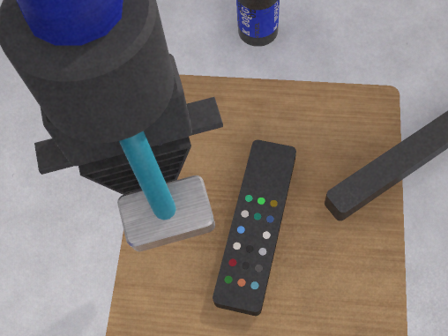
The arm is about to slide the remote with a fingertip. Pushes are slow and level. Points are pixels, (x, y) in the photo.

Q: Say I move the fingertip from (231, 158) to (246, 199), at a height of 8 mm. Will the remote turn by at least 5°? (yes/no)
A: yes
